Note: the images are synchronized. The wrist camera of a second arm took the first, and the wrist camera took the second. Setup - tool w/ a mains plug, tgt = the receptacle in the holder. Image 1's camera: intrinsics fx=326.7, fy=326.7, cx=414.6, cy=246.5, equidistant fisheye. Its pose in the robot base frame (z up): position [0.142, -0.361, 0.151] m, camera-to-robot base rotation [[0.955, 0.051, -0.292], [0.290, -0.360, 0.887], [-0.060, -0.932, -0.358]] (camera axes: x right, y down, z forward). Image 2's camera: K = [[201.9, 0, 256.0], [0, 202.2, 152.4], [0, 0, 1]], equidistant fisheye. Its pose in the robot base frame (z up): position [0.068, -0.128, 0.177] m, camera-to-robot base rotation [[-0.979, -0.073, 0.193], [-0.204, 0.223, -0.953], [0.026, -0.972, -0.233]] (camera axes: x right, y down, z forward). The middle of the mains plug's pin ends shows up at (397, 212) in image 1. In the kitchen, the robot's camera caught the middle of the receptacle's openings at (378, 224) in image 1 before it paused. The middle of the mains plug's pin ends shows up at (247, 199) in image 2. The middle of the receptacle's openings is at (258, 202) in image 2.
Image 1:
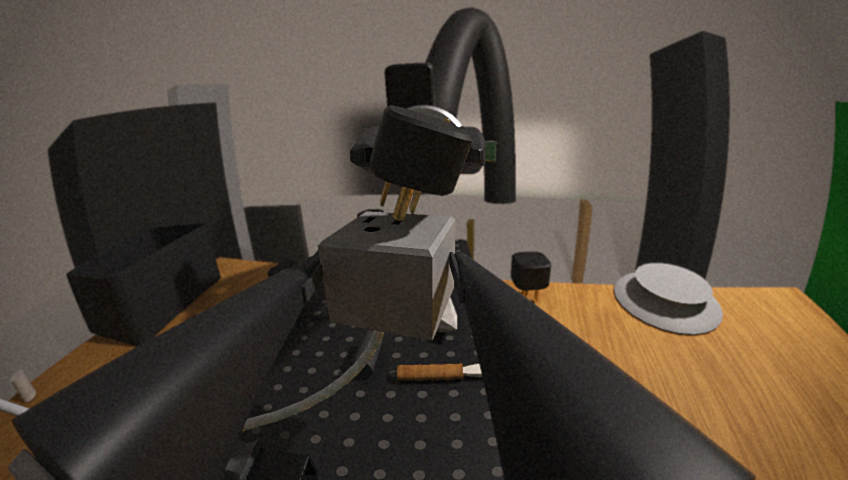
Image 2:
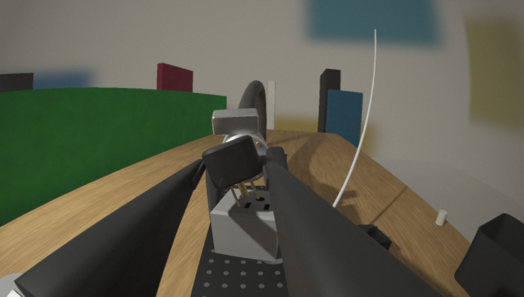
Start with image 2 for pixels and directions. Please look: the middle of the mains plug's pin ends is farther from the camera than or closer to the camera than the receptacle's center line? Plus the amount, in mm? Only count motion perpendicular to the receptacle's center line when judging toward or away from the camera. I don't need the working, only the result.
2.6 mm closer
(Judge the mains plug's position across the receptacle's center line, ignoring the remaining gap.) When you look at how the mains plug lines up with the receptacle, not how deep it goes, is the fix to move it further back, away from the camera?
Yes
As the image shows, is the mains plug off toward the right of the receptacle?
No
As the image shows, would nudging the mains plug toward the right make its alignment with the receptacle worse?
No
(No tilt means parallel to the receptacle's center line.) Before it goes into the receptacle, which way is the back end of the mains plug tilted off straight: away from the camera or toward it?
The back end is tilted 5° away from the camera.
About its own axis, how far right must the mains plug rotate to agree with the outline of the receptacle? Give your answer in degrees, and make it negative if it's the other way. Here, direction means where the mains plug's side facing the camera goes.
-24
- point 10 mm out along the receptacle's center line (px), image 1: (376, 199)
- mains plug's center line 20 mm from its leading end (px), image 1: (412, 165)
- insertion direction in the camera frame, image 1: [0.03, 0.93, 0.38]
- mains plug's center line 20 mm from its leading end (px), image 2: (236, 171)
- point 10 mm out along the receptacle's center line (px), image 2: (258, 189)
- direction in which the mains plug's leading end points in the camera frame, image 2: [0.35, 0.93, 0.13]
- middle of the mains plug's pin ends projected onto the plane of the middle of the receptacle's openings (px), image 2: (247, 204)
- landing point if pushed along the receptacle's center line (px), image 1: (397, 222)
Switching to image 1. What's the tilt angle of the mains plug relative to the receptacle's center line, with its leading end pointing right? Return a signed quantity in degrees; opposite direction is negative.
-19
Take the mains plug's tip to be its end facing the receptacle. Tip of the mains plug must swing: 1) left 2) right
2
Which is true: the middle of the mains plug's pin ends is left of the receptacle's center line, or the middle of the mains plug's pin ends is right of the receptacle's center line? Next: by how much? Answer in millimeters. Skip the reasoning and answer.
7.7 mm right
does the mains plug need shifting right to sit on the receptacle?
no
